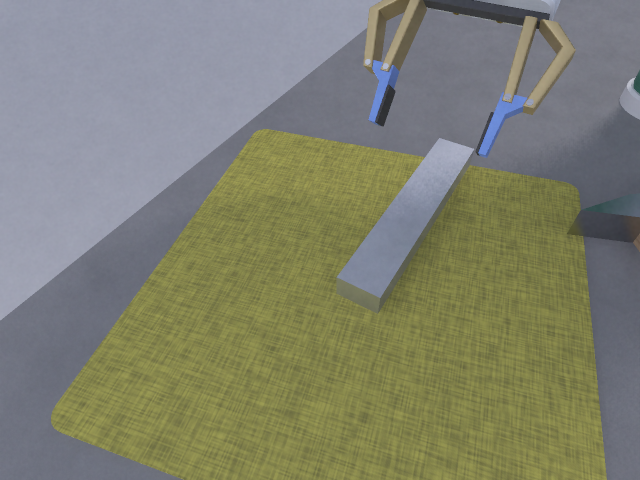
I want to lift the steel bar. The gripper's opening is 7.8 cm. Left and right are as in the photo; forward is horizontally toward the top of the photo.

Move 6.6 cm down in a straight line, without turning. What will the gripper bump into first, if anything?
Nothing
